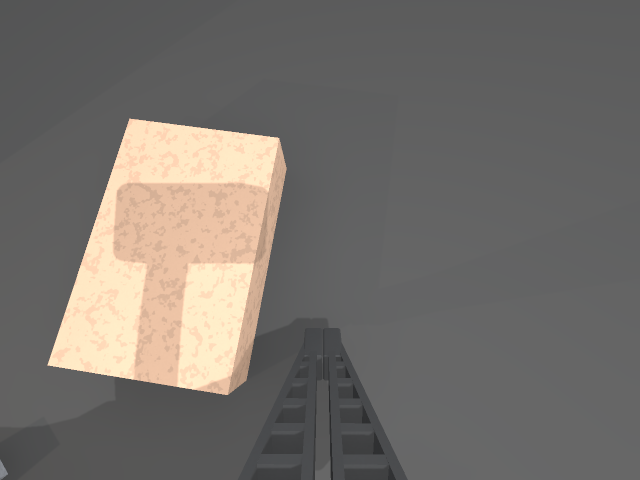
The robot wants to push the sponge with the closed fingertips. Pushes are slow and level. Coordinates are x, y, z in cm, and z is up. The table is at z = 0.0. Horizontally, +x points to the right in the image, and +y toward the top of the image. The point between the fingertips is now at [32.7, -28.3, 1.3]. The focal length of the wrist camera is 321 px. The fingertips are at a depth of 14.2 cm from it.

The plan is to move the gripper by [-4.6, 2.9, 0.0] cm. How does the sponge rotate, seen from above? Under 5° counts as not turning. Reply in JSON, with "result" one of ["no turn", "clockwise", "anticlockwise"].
{"result": "no turn"}
